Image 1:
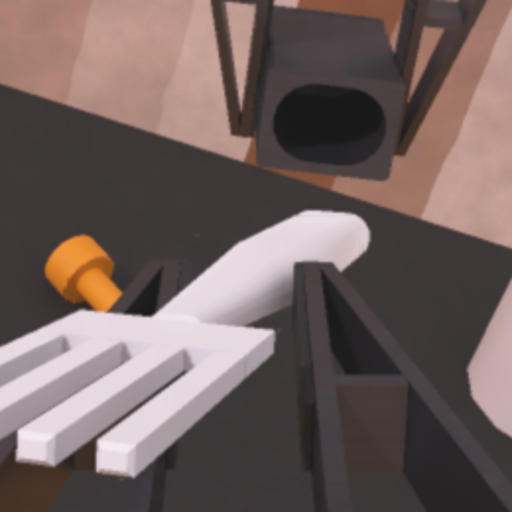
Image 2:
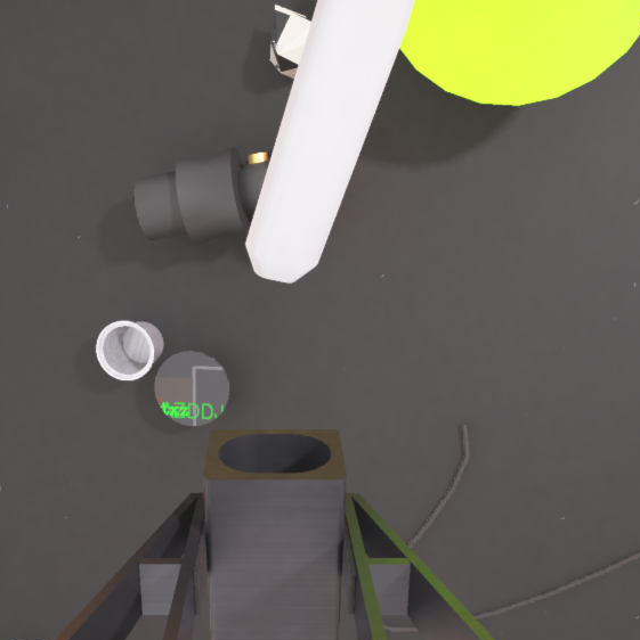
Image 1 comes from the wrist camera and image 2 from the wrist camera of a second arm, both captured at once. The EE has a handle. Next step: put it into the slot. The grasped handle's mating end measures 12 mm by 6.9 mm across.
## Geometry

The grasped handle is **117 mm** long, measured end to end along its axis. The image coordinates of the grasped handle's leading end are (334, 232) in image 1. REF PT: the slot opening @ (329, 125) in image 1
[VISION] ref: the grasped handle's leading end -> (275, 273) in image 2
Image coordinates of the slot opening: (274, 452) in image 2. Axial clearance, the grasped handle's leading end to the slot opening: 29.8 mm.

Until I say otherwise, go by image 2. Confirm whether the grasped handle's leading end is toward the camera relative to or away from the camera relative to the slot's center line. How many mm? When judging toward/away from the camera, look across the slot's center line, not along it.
5.8 mm away
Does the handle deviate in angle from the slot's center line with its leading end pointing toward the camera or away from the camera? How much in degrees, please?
17.0 deg away
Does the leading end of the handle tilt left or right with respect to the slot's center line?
left
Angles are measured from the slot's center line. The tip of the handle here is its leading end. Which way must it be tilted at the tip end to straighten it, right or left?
right
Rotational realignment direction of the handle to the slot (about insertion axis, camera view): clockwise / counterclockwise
clockwise
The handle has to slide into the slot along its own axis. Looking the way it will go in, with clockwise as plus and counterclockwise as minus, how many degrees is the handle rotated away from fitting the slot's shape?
-6.5°
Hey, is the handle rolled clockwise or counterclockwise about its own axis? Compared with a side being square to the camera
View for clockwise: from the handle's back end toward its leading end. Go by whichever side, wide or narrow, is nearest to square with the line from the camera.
counterclockwise
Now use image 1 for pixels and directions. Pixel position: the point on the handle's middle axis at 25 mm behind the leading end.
(299, 253)
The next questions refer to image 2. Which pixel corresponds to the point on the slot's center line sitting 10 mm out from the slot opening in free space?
(274, 399)
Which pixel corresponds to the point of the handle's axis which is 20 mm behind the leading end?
(313, 158)
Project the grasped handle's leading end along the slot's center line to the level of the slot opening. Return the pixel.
(275, 437)
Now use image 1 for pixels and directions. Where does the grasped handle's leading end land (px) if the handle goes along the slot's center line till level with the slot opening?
(324, 156)
